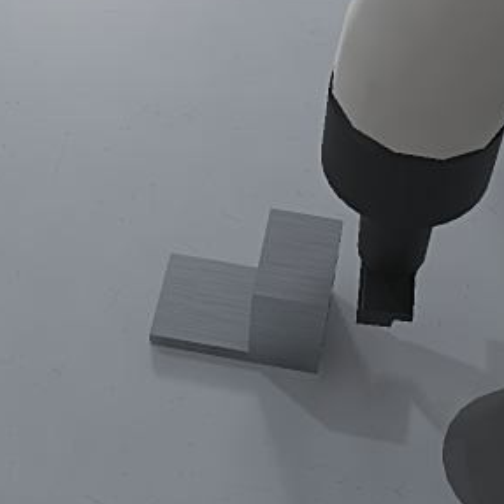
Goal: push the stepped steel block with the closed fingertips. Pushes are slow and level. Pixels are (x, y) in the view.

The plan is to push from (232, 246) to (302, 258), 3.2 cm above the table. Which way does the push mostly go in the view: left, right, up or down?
right

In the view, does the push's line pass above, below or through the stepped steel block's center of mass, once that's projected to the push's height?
Above it

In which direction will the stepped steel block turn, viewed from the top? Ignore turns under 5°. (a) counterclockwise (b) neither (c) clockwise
c
